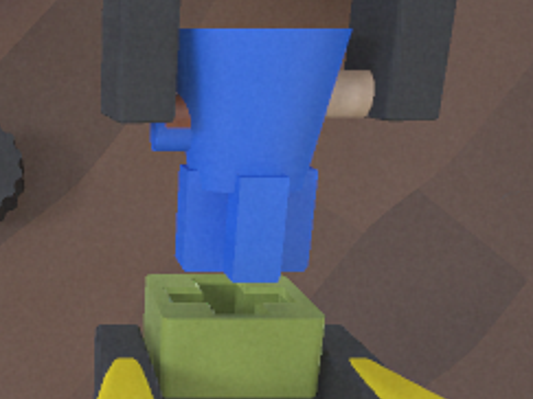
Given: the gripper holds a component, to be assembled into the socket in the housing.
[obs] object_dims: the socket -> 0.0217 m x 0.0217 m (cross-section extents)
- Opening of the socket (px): (228, 294)
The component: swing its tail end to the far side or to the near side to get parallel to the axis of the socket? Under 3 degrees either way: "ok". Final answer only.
ok
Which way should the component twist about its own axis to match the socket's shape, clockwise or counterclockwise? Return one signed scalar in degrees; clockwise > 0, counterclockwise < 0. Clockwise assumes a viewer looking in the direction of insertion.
+1.5
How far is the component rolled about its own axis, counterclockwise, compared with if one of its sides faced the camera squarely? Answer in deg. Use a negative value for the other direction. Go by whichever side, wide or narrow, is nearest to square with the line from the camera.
+15.3
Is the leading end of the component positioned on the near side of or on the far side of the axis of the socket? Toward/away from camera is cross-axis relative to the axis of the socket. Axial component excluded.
Near side
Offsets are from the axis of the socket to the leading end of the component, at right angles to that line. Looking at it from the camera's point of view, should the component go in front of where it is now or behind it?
behind
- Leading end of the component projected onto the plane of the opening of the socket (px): (235, 316)
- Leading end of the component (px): (239, 266)
